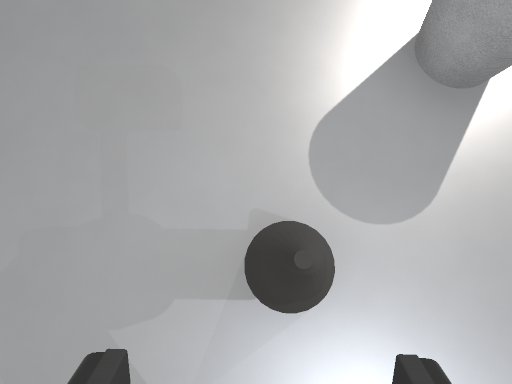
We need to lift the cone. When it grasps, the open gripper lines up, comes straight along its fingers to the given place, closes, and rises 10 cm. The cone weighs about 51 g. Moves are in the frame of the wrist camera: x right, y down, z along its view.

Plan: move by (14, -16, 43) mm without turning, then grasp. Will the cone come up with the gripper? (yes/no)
no
